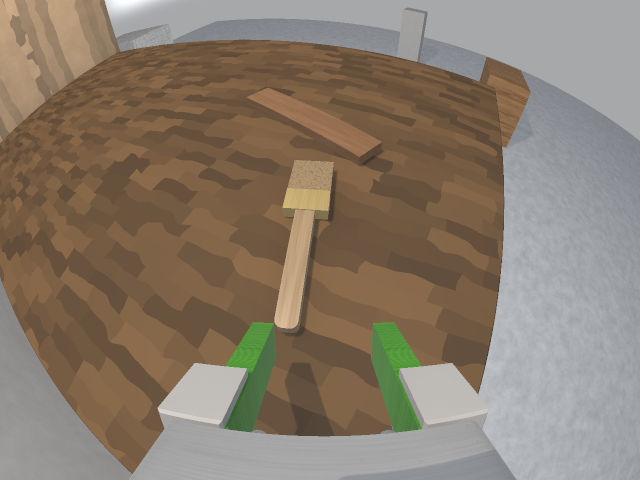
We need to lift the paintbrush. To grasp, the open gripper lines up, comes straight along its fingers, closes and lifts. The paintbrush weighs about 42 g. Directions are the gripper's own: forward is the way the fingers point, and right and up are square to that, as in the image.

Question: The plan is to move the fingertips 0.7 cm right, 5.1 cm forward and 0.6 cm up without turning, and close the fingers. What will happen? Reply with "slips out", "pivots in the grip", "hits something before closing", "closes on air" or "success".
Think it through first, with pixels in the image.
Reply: Open fingertips: (294, 305) and (370, 305)
Their height above the table: 1.1 cm
Way in: a finger hits the paintbrush at (293, 324).
Answer: hits something before closing

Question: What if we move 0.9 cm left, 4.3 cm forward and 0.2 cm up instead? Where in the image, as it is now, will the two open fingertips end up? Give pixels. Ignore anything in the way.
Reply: (271, 313) and (349, 314)

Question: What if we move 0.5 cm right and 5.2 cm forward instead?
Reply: (292, 312) and (367, 311)

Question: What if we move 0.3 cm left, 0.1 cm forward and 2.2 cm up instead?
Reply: (269, 305) and (369, 305)

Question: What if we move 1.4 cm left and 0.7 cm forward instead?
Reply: (255, 335) and (348, 336)

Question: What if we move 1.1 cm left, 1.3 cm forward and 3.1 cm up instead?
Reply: (259, 285) and (353, 285)

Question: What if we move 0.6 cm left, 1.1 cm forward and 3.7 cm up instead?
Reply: (265, 276) and (361, 277)

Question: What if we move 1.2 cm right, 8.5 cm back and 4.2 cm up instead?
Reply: (260, 338) and (466, 331)
